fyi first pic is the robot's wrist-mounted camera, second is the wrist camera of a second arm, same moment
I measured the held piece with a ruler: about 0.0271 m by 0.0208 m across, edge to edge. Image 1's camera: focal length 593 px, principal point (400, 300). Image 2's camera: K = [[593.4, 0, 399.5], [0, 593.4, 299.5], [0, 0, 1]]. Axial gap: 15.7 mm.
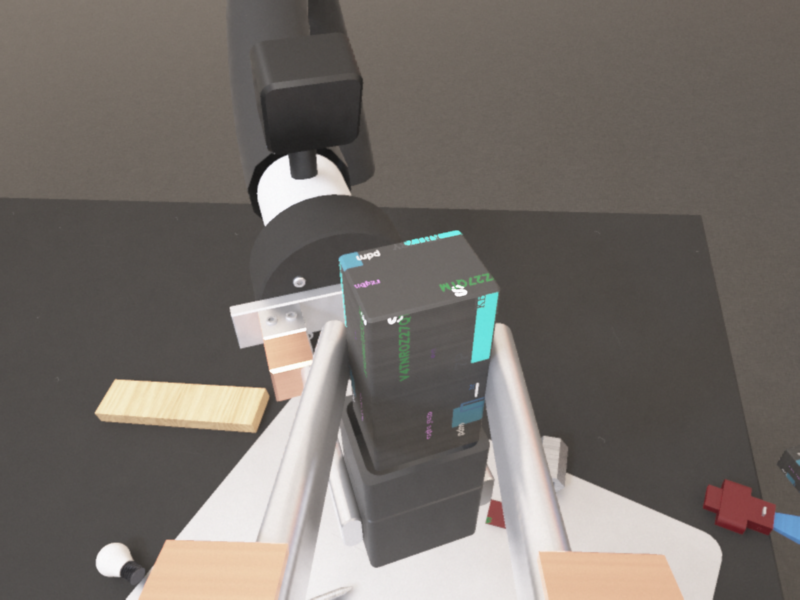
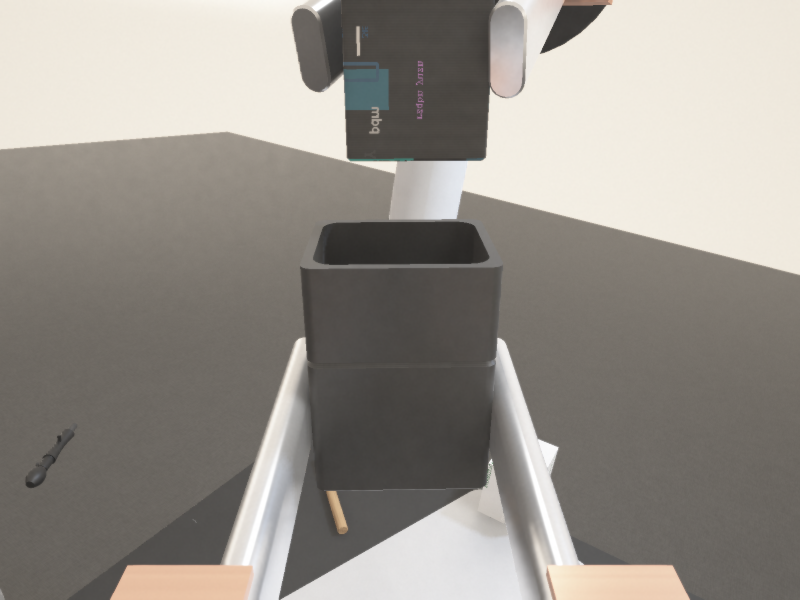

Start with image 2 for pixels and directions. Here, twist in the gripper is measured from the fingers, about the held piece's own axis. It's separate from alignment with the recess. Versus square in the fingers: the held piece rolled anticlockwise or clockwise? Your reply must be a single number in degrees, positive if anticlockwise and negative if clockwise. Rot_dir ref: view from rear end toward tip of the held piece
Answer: +21

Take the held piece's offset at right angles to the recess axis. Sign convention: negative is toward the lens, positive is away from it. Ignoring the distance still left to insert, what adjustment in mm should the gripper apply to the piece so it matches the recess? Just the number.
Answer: -11.3

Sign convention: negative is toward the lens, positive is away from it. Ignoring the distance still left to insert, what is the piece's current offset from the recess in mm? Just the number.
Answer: 11.3
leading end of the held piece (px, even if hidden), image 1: (414, 423)
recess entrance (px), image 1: (411, 422)
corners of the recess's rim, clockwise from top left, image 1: (343, 402), (446, 373), (483, 443), (369, 479)
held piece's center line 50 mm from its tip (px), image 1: (417, 272)
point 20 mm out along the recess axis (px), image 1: (411, 377)
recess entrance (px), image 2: (400, 240)
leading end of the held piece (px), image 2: (414, 151)
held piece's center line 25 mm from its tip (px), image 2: (415, 19)
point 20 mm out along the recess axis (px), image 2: (400, 139)
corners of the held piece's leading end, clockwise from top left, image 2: (354, 144), (470, 143), (483, 160), (349, 161)
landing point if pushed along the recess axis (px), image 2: (413, 224)
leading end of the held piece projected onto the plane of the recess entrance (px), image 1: (414, 457)
